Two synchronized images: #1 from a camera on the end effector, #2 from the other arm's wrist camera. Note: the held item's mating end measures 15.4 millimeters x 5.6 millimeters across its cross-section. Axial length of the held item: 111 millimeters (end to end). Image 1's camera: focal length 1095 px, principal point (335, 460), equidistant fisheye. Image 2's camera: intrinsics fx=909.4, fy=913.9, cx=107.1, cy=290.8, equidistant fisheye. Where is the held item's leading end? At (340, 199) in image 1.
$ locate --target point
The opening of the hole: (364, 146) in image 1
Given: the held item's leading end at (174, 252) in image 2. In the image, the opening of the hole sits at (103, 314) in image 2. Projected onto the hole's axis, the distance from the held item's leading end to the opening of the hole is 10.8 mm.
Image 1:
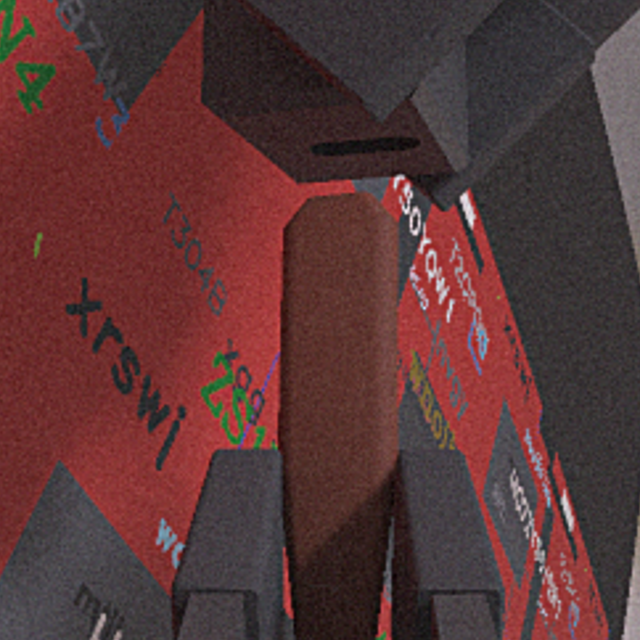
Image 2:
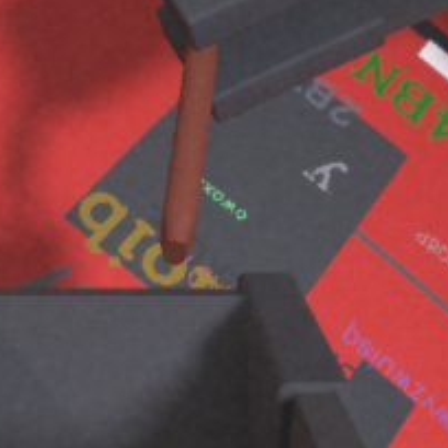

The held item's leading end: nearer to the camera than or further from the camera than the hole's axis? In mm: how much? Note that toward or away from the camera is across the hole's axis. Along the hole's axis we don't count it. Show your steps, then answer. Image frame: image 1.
Image 1: leading end at (340, 199), hole at (364, 146)
Image 2: leading end at (174, 252), hole at (103, 314)
Let g be the gap along the axis, d the offset away from image 1's camera, and s the offset to the right in image 1
s ≈ -3.4 mm
In image 1 it looks 7.0 mm out along the axis: 0.95 g + 0.3 d = 7.0
In image 2 it looks 11.4 mm across the axis (right is positive): -0.97 d - 0.25 s = 11.4
Solving: g = 10.8 mm, d = -10.9 mm
=> 10.9 mm nearer

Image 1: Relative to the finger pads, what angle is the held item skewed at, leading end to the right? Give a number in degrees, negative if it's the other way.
0

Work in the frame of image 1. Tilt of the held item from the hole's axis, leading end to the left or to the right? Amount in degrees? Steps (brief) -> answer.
Leading end at (340, 199)
50 mm back along its center line: (336, 579)
If it were straight, that would be at (343, 578)
The difference has a component of 6.4 px to the left
At about 7.93 px/mm, that's 6.4 / 7.93 = 0.8 mm
Its rear end leans asin(0.8 / 50) = 1° that way, so its leading end points to the right
=> 1° right

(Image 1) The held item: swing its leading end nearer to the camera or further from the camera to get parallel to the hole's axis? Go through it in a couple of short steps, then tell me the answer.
If it were straight, the held item would be seen about 75° from end-on
It's seen about 66° from end-on
Its rear end leans 75 - 66 = 9° nearer to the camera, so its leading end points further from the camera
=> nearer

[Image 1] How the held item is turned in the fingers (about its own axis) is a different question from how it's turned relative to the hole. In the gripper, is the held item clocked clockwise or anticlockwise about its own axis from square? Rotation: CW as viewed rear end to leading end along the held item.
anticlockwise

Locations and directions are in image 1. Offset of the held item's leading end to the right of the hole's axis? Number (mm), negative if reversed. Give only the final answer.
-3.4
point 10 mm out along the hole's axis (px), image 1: (365, 212)
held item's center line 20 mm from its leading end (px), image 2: (189, 145)
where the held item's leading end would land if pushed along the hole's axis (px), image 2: (176, 316)
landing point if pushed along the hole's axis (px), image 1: (339, 122)
